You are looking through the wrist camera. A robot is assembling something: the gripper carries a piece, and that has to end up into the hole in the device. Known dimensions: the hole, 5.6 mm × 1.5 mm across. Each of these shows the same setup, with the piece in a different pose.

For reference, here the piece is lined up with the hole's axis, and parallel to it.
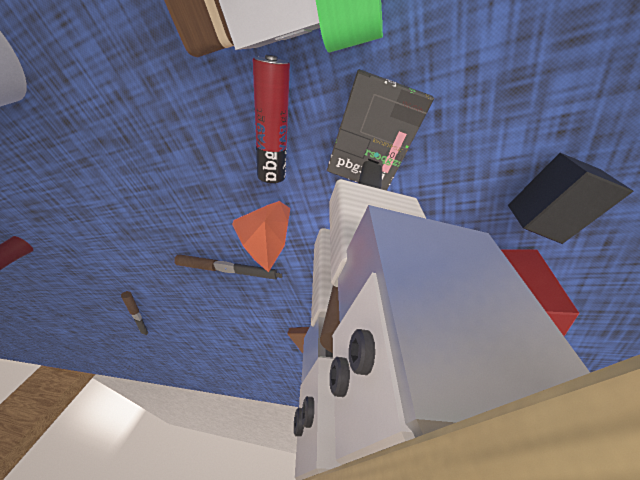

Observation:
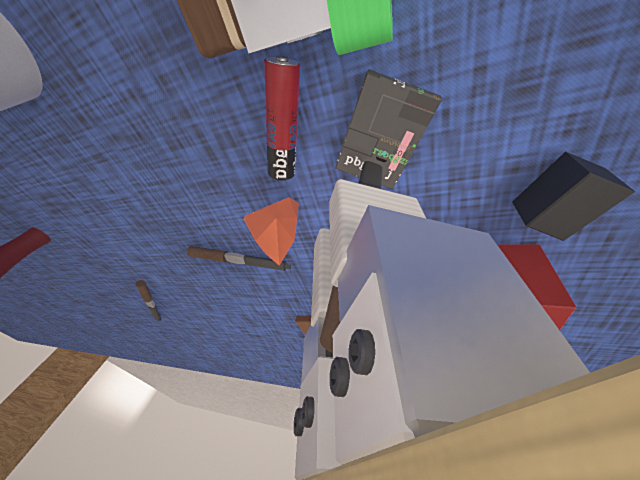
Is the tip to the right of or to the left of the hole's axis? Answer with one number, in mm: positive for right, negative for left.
-3.3
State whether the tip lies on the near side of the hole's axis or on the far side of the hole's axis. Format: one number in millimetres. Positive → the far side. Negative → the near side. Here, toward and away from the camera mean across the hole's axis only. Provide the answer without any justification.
-0.7
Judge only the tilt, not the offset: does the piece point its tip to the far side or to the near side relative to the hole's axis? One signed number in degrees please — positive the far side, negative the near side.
3

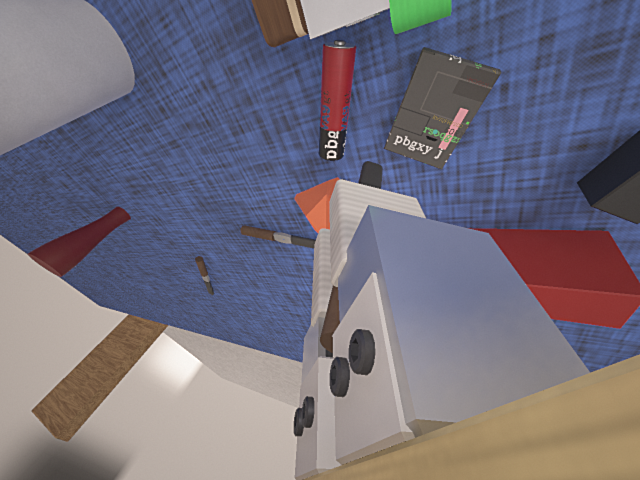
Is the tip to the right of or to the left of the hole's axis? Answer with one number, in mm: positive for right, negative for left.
-21.1
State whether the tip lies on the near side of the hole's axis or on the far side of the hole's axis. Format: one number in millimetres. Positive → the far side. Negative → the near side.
7.5
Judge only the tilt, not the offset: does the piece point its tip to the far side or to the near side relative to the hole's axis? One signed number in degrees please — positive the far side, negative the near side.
7

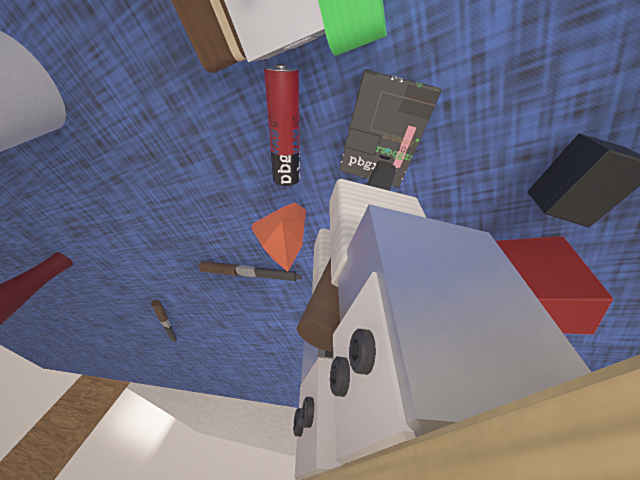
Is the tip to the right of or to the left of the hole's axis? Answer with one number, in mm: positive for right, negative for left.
1.6
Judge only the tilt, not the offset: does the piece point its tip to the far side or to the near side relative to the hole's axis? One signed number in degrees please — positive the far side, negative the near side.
0

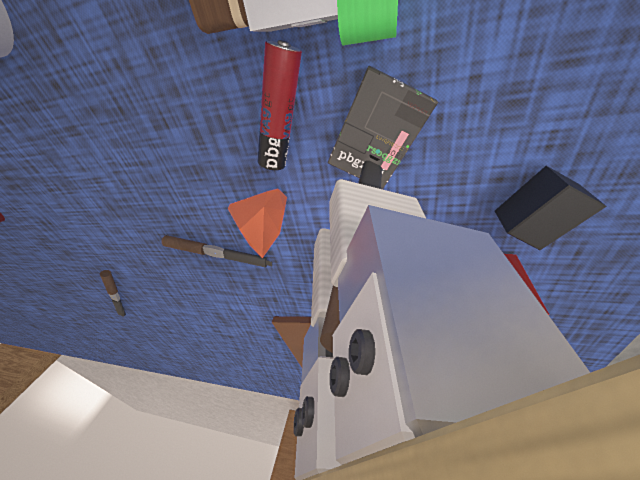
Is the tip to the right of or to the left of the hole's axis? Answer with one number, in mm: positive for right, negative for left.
-0.1
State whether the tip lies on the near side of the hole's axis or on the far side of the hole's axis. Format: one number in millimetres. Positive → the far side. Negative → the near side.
0.0
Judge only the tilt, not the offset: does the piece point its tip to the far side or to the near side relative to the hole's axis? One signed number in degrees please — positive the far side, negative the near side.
0

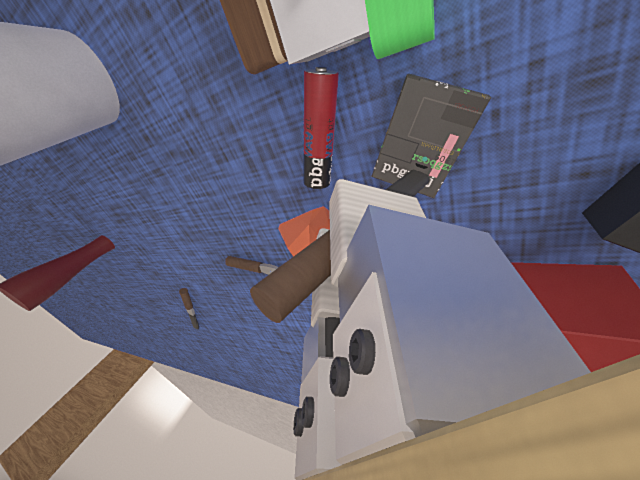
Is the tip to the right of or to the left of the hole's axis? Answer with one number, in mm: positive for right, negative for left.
1.3
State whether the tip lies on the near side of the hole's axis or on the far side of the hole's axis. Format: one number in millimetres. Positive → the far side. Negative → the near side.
0.7
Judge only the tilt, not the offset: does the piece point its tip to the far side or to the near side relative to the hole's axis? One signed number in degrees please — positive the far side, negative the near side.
3

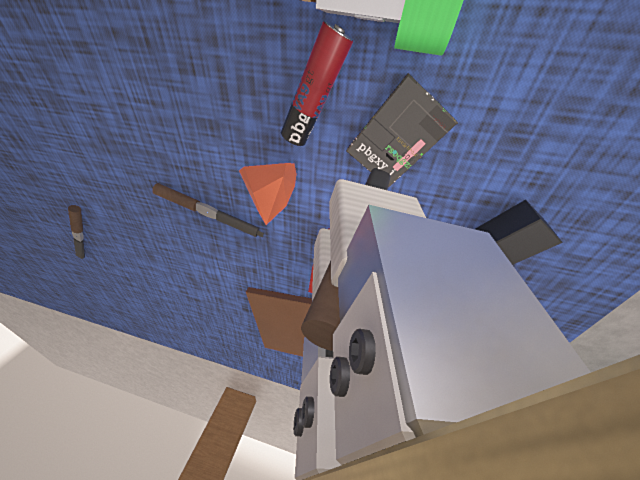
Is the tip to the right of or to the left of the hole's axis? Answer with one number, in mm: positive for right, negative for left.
-2.5
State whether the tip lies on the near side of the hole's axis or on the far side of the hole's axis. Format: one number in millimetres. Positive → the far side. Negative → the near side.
-0.4
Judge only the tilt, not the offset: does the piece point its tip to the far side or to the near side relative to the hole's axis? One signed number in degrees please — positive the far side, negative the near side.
2

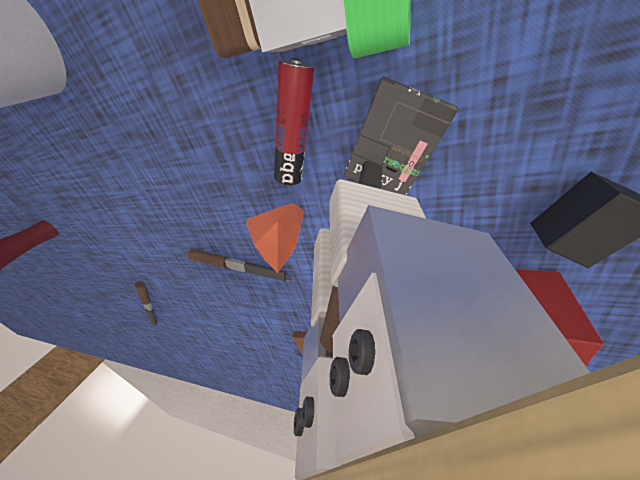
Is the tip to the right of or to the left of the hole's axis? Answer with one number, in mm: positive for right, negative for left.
-8.6
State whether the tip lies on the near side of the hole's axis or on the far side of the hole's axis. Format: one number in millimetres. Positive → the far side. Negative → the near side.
-0.9
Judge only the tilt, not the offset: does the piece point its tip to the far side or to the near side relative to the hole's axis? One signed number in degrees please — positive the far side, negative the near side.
-1
